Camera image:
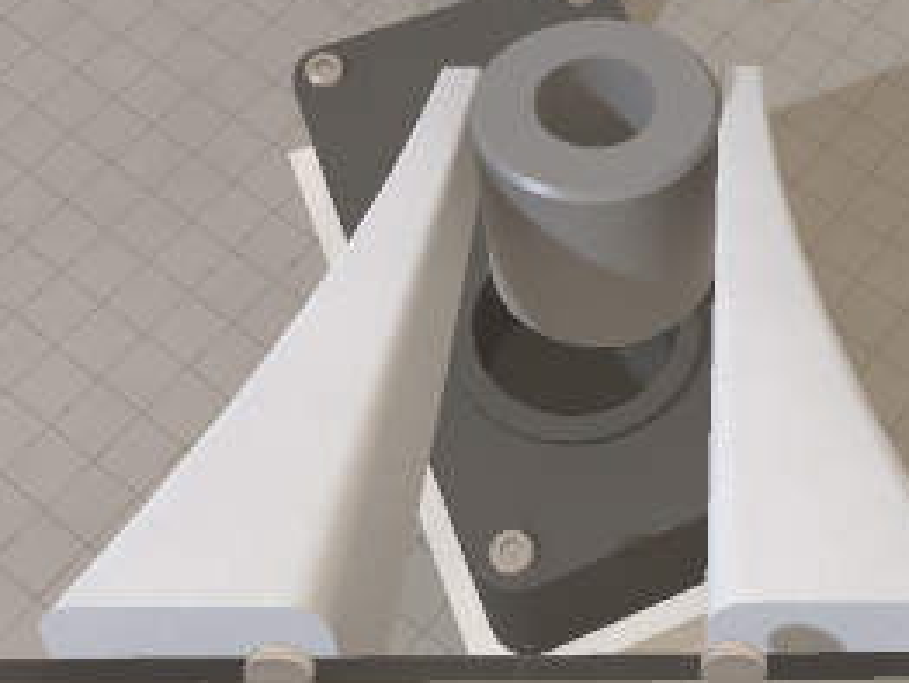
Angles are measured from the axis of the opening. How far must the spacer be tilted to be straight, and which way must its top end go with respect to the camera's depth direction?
8 degrees, top end toward the camera
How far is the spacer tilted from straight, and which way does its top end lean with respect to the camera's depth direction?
8 degrees, top end away from the camera
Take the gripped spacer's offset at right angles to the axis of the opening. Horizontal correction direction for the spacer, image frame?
left
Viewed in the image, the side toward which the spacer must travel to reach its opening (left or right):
Left
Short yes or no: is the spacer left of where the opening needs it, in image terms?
No
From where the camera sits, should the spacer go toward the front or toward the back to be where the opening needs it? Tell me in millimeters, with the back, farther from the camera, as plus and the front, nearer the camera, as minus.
+3 mm
